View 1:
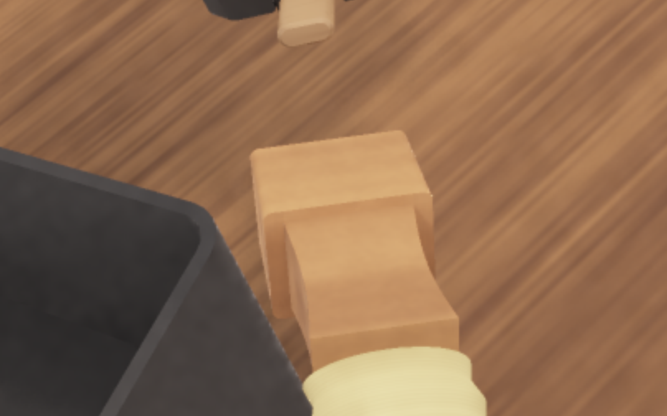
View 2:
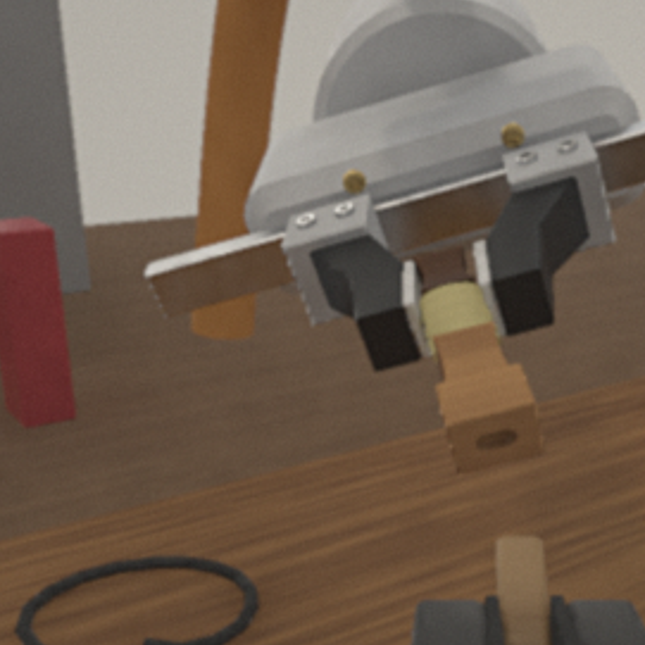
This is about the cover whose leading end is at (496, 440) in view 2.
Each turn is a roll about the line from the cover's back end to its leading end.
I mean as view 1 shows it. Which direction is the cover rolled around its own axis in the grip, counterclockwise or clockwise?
counterclockwise

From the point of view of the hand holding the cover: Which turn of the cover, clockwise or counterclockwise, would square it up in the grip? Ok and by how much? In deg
5° clockwise

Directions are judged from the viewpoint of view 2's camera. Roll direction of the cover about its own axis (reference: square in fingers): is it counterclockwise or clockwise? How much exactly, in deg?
5° clockwise

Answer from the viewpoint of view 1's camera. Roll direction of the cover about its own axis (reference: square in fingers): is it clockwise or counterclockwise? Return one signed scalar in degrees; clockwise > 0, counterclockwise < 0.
-5
